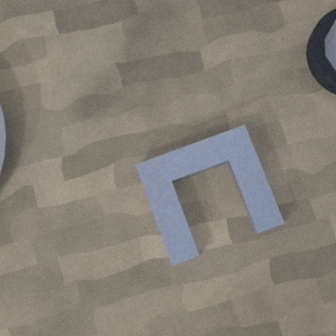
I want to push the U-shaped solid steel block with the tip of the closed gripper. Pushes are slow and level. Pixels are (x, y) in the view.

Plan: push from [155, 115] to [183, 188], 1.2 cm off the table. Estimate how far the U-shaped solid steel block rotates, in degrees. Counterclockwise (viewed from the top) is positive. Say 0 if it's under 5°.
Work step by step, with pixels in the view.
In the view, it goes mostly down.
The center of mass is at [205, 186].
The push's line passes left of the center of mass.
Pushing down, left of the center of mass, turns it counterclockwise.
Answer: 24
